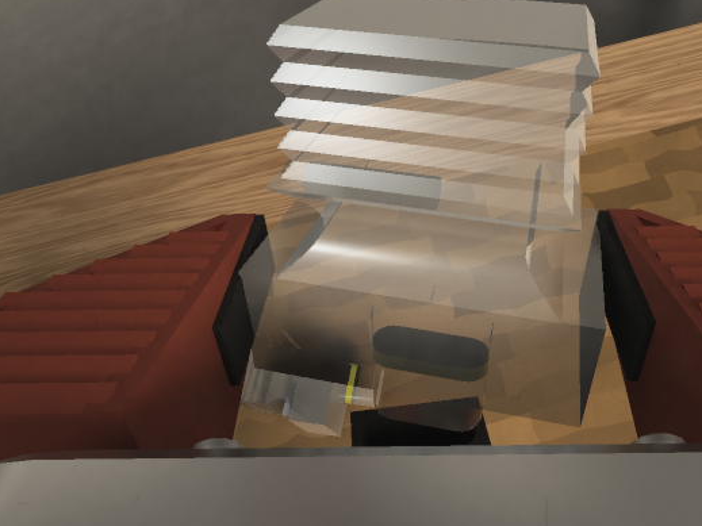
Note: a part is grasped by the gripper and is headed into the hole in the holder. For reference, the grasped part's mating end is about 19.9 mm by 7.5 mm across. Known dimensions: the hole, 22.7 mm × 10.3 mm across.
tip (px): (427, 409)
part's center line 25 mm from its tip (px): (432, 302)
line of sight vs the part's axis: 41 degrees
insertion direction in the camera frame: [0.02, 0.83, 0.56]
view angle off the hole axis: 39 degrees
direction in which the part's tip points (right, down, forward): [-0.03, 0.84, 0.55]
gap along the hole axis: 9.7 mm
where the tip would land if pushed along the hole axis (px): (427, 444)
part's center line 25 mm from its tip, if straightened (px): (424, 303)

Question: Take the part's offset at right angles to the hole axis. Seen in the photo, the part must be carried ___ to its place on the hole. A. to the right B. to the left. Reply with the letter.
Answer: B

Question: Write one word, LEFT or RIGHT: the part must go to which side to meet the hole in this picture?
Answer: LEFT

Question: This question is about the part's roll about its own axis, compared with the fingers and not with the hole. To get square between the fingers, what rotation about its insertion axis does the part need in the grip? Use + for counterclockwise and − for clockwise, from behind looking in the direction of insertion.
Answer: 12°

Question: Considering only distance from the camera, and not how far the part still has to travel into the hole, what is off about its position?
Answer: It is too close to the camera

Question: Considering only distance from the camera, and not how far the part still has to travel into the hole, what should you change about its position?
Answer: Move it farther from the camera

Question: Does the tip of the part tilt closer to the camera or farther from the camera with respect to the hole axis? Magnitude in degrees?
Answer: 0 degrees

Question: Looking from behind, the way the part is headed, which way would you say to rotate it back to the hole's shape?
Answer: Counterclockwise.

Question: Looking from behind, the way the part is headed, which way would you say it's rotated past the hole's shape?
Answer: Clockwise.

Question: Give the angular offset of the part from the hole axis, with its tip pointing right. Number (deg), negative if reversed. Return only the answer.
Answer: -3

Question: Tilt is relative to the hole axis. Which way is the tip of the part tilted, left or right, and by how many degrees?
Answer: Left, 3 degrees
